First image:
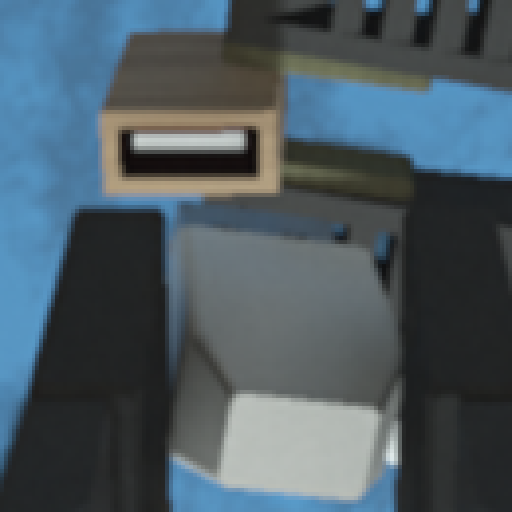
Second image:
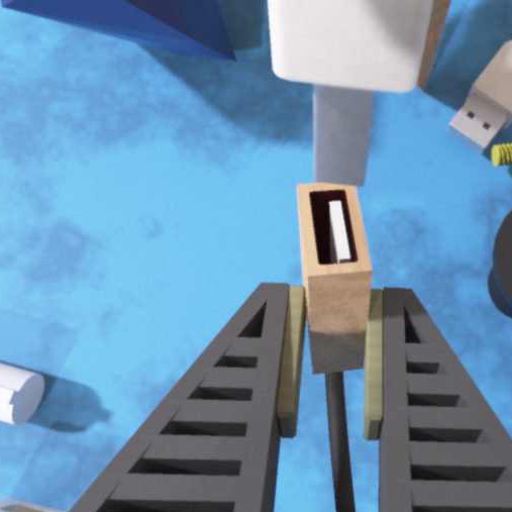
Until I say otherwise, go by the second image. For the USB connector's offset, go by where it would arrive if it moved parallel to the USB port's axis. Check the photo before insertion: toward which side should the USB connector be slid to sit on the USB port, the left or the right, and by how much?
The left, 1.1 mm

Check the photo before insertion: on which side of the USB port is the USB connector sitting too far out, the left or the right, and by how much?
The right, 1.1 mm

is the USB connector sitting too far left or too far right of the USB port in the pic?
too far right

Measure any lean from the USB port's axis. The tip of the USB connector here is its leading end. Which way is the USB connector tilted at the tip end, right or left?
Left

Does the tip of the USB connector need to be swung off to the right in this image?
Yes.

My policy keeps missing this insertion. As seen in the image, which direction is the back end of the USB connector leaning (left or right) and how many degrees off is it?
Right, 2 degrees

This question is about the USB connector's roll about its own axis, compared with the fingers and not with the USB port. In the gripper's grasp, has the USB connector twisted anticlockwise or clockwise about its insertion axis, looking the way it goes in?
Clockwise

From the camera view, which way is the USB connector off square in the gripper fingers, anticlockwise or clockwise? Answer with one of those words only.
clockwise

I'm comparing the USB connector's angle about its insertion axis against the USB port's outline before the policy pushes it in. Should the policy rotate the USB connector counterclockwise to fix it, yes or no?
Yes.

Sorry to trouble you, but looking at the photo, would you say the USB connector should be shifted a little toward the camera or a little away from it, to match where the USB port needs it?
away

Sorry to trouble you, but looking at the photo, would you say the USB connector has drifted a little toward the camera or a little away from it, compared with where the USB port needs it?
toward

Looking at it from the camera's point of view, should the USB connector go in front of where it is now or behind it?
behind

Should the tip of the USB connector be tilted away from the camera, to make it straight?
No
